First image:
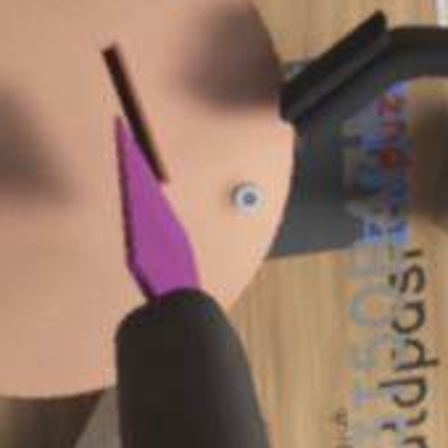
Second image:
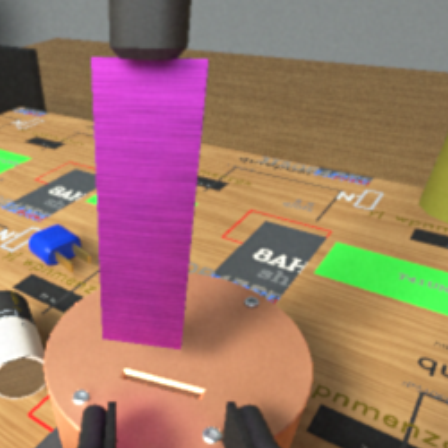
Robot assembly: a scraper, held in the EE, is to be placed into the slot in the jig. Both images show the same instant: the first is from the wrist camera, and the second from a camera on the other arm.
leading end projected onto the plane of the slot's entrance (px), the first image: (138, 158)
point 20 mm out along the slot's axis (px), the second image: (162, 338)
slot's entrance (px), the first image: (133, 117)
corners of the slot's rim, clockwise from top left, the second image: (125, 371), (201, 391), (199, 397), (122, 376)
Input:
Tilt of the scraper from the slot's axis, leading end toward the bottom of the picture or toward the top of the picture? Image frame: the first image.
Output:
up
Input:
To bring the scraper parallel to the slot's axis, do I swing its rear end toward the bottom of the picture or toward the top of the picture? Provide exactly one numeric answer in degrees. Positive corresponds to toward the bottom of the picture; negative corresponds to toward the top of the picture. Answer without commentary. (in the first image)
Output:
-3
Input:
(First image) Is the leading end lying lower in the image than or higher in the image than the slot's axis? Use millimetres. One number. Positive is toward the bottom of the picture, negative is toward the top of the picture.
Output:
+7.4
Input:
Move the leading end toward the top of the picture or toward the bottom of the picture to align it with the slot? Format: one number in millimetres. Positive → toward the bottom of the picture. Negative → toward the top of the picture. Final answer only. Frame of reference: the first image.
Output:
-7.4
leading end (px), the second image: (141, 343)
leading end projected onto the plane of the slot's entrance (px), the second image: (142, 374)
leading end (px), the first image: (151, 176)
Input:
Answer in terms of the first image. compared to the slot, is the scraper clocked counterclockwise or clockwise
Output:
counterclockwise
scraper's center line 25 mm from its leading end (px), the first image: (159, 222)
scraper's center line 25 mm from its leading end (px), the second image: (143, 269)
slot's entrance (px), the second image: (161, 383)
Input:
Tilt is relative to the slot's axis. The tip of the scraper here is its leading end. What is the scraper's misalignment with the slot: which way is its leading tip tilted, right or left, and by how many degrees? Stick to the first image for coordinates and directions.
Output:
Right, 8 degrees
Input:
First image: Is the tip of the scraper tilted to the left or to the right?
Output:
The tip is tilted to the right.
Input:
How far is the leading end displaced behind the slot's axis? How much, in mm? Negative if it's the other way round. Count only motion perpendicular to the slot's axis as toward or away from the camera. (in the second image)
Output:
+4.1
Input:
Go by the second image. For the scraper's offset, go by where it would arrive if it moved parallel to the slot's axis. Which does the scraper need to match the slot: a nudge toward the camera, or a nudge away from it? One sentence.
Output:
It needs a nudge toward the camera.
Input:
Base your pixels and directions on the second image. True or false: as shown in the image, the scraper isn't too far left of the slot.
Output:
False
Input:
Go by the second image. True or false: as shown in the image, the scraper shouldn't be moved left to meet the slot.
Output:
True
